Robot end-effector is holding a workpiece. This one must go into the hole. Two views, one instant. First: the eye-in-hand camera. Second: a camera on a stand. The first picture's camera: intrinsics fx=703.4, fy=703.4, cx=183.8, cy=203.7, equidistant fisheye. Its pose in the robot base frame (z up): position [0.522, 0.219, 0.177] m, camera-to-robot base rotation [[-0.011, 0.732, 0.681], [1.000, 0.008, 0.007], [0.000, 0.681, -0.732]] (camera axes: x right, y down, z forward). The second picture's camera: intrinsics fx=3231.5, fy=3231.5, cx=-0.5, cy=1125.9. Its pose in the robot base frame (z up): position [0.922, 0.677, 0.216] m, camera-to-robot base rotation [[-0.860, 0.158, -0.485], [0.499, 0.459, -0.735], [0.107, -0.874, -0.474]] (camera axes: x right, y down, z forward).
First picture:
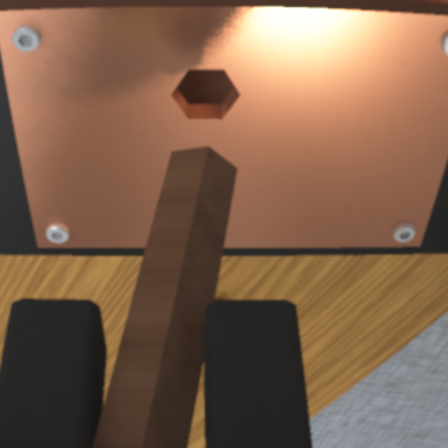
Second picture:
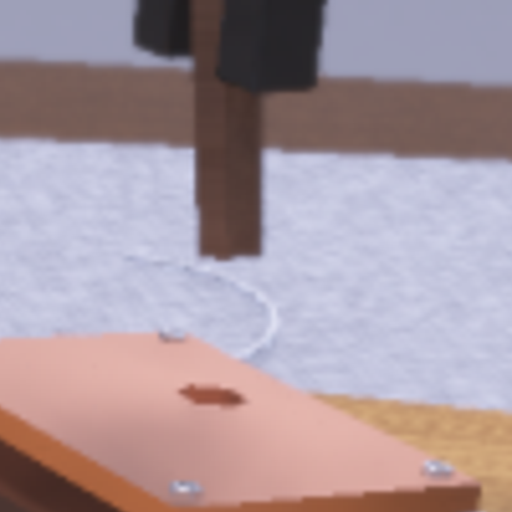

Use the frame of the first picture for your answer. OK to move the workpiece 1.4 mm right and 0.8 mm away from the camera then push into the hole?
No. Swing the workpiece's back end 10° right and 4° towards the camera, pivoting on its leading end. Turn it 19° clockwise, as seen from its back end. Then make that move, and guide it straight in.
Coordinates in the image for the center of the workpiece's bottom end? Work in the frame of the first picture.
(200, 173)
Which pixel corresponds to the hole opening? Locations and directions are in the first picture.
(205, 94)
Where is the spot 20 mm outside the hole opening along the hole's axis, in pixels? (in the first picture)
(208, 161)
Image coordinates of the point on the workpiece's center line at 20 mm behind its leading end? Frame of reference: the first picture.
(179, 268)
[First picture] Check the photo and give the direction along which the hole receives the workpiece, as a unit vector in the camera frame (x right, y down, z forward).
[0.00, -0.68, 0.73]
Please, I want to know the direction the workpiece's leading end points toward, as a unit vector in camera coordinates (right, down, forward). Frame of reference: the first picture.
[0.17, -0.72, 0.67]
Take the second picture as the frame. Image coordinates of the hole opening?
(212, 395)
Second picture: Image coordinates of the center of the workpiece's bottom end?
(230, 255)
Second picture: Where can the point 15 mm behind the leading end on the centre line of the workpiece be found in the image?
(229, 164)
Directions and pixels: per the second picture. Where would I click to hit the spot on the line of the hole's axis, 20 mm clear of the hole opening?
(228, 281)
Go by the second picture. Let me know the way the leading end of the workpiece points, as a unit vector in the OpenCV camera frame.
[0.04, 0.92, 0.38]
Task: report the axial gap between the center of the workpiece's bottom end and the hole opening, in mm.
24.0
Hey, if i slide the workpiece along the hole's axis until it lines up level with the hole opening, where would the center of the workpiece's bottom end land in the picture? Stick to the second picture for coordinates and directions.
(211, 393)
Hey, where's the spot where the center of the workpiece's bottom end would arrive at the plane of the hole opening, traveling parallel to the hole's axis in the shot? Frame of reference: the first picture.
(198, 91)
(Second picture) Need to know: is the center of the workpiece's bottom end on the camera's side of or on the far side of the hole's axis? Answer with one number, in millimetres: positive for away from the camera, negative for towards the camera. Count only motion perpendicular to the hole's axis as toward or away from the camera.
1.6
